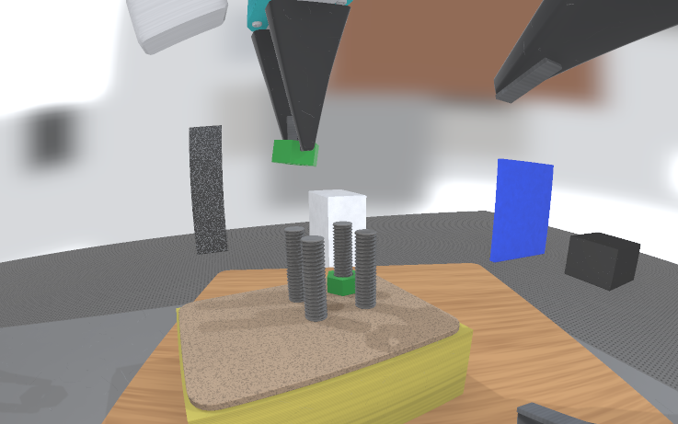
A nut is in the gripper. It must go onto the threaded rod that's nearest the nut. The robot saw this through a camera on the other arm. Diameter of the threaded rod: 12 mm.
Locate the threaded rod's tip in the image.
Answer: (312, 237)

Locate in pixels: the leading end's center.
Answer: (294, 164)

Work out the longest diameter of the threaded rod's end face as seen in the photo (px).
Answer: 24

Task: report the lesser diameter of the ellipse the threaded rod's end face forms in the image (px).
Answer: 5

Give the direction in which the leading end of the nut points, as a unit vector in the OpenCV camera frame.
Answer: [-0.13, 0.97, 0.22]

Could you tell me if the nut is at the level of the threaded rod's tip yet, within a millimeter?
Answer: No

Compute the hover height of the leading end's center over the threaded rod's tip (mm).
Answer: 35

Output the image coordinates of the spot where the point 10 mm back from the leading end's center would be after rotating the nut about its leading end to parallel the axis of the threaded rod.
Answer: (294, 143)

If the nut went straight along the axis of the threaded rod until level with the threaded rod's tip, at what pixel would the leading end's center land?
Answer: (296, 238)

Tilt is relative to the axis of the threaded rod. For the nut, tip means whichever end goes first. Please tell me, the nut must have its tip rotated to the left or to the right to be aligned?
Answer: To the right.

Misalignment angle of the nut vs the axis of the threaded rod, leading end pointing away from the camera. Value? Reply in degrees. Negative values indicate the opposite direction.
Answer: -3
